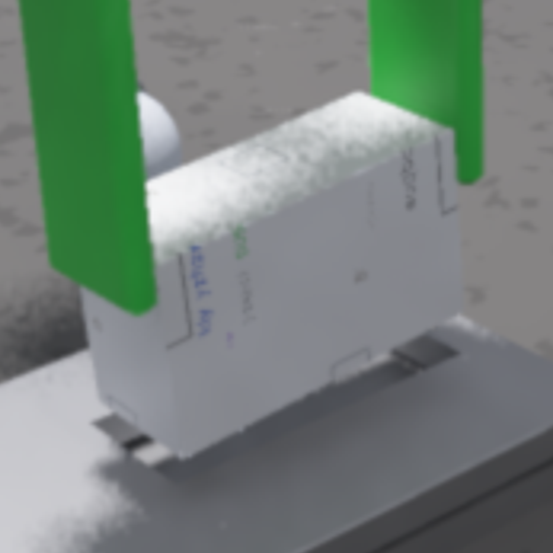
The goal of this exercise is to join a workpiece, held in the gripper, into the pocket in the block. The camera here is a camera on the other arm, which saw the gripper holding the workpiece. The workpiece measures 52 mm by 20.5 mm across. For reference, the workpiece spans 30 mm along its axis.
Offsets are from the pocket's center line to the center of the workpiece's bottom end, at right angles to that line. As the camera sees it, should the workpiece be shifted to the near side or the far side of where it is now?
the far side
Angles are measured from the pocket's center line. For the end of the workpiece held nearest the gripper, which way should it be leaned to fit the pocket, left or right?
right
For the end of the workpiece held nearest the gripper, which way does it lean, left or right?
left
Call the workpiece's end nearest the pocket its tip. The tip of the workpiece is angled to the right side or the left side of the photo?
It is angled to the right side.
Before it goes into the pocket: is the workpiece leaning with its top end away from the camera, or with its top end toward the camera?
toward
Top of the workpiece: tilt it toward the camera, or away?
Away
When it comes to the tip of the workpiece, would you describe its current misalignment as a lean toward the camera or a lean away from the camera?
Away
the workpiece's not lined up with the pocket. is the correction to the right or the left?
to the left
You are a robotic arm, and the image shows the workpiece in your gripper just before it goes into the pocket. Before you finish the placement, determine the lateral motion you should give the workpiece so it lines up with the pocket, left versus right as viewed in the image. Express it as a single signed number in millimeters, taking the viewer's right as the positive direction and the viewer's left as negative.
-1.1 mm
